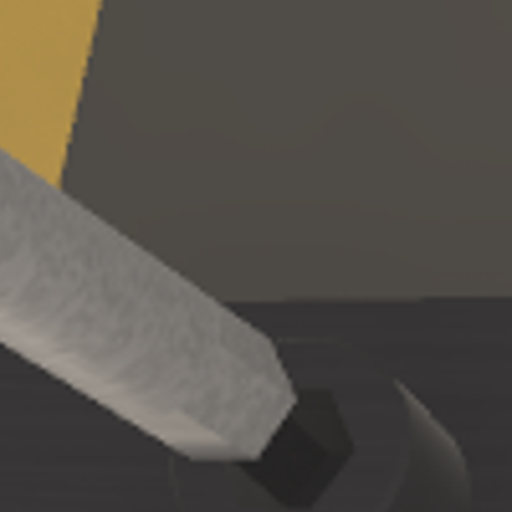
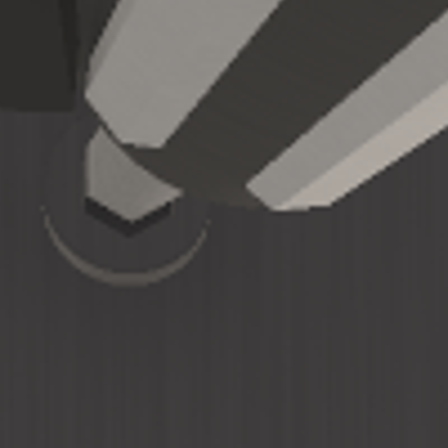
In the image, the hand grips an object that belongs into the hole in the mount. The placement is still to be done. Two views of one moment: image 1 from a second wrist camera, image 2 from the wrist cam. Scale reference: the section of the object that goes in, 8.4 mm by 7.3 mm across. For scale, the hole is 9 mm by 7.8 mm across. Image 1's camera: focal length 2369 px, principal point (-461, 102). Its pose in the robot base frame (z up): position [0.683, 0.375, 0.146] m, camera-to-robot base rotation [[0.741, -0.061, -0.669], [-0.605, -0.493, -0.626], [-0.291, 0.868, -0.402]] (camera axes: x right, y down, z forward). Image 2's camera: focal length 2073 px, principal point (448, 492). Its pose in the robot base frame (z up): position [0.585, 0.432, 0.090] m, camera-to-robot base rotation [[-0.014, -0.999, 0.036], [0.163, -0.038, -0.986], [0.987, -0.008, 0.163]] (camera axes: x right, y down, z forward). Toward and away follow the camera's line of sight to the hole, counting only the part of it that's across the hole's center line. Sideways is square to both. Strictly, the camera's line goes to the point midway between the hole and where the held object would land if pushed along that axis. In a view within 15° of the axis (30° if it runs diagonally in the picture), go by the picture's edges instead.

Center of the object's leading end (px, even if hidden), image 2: (130, 173)
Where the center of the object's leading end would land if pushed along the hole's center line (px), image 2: (129, 186)
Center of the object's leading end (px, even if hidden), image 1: (233, 401)
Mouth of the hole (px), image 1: (284, 448)
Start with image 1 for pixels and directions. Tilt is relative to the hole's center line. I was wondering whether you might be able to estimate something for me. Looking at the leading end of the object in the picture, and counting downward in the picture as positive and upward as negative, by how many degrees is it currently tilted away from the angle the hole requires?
-5°
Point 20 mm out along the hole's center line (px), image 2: (131, 148)
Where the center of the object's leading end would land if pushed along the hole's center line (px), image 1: (285, 449)
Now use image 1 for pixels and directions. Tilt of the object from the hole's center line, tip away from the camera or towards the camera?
Away
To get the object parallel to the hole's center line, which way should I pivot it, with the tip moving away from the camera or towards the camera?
Towards
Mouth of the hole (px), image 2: (128, 187)
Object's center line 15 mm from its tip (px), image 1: (107, 318)
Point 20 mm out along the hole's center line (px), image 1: (129, 304)
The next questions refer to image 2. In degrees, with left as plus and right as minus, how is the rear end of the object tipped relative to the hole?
-7°
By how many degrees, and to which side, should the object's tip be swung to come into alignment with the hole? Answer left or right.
7 degrees, right
